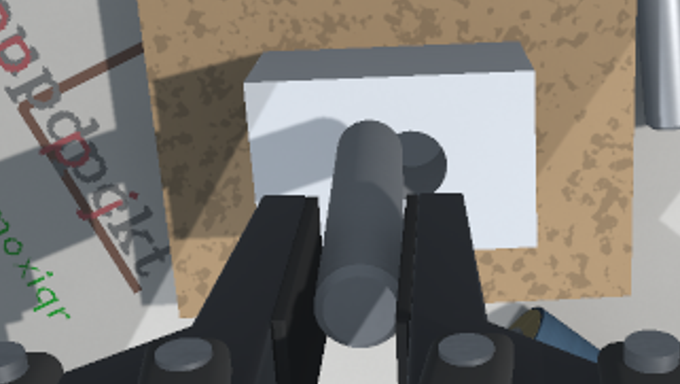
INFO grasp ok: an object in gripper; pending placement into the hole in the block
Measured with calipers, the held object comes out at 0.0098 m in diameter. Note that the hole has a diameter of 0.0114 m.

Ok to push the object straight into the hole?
No. Tilt the object's back end 2 degrees up in the image, pivoting on its leading end. Move the object 6.2 mm right and 5.1 mm down in the image. Then guide it straight in.
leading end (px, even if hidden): (369,149)
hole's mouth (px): (411,165)
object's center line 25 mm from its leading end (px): (366,206)
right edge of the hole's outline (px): (447,165)
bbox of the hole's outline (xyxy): [376, 131, 447, 199]
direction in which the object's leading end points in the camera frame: [-0.07, -0.39, 0.92]
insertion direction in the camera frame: [-0.05, -0.36, 0.93]
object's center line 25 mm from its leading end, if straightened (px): (363,199)
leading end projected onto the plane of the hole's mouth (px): (371,134)
